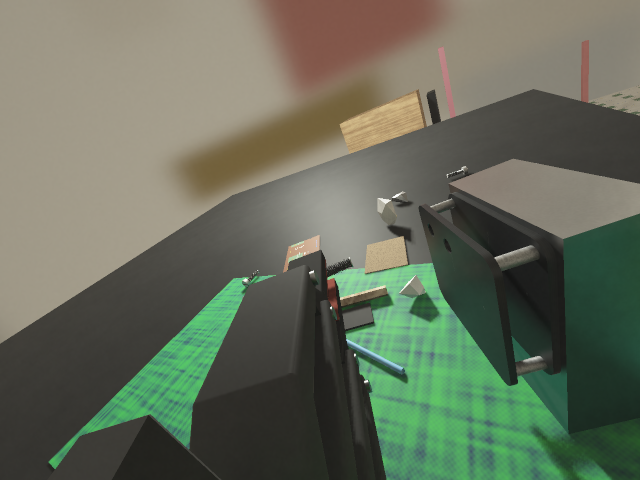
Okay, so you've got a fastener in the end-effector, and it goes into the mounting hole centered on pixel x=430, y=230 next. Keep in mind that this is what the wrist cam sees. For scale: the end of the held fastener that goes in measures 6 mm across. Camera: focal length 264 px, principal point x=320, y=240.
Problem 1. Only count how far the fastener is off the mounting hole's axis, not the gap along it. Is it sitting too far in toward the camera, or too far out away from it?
Too far in toward the camera

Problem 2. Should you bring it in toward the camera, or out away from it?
Out away from it

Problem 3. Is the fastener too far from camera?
No

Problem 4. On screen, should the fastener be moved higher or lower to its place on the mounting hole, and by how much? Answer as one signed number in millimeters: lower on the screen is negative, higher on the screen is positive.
+1.6 mm

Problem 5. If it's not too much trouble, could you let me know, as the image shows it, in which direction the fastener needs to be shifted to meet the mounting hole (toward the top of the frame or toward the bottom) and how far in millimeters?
Toward the top of the frame, 1.6 mm

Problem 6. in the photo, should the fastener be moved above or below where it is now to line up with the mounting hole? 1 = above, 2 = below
1
